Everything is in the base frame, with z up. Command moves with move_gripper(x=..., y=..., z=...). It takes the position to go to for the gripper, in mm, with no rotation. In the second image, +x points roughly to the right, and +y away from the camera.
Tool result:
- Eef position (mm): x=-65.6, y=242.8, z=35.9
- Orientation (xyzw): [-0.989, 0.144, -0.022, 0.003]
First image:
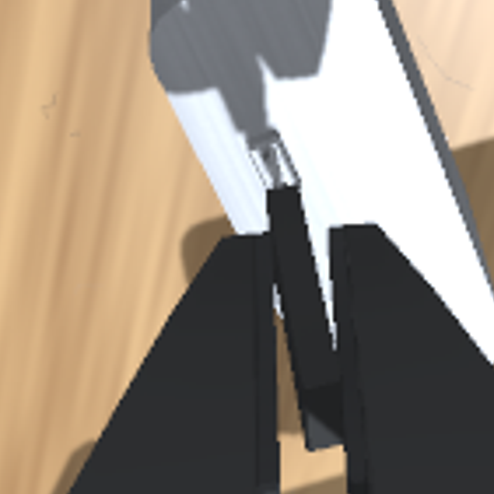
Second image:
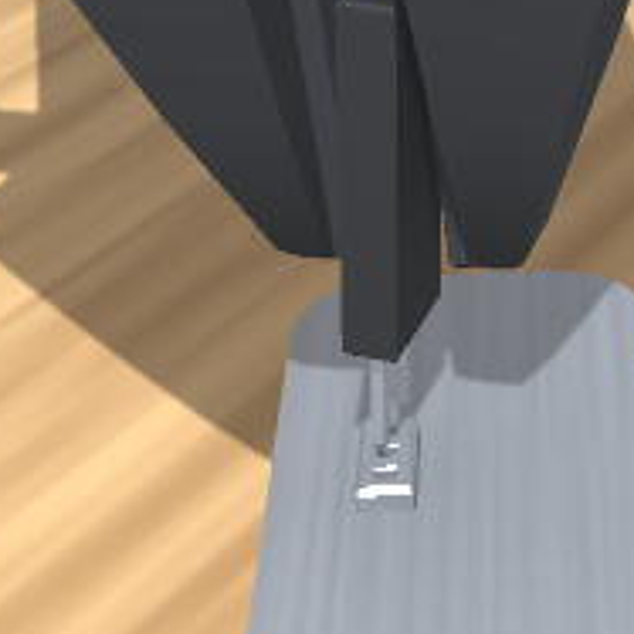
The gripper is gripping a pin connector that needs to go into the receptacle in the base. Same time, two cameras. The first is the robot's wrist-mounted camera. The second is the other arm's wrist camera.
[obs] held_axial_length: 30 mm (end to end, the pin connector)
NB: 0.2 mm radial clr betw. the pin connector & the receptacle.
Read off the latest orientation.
[-0.989, 0.144, -0.022, 0.003]

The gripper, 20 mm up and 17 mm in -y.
move_gripper(x=-65.6, y=225.8, z=55.9)

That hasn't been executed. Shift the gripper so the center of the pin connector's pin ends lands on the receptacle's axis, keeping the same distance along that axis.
move_gripper(x=-66.0, y=240.9, z=35.9)
